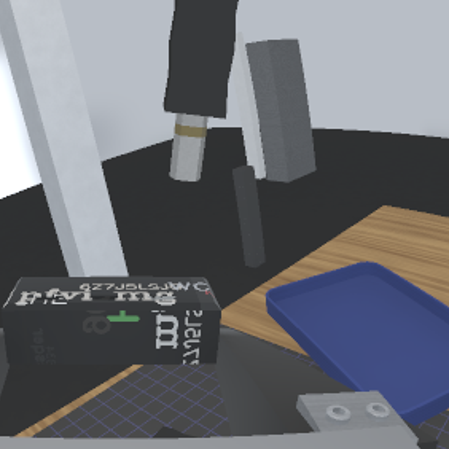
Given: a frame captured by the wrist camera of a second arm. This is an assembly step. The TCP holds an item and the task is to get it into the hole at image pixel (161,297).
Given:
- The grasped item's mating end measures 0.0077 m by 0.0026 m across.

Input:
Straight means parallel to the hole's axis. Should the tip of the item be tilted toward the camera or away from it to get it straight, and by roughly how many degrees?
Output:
Toward the camera, 8°

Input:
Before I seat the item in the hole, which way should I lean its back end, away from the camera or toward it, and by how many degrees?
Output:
Away from the camera, by 8 degrees.

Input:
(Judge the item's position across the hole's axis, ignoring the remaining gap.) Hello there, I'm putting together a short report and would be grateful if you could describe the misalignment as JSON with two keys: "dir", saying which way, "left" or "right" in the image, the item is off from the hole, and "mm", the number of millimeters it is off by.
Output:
{"dir": "right", "mm": 5.0}

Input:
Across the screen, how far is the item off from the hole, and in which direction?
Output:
5.0 mm to the right

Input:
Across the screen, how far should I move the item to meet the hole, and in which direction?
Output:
5.0 mm to the left

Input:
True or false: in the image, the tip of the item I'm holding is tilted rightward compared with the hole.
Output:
False

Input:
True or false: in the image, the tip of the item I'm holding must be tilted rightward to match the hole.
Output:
True

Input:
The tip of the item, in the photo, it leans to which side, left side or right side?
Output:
left

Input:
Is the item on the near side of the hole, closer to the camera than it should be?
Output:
Yes

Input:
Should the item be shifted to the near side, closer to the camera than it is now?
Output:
No
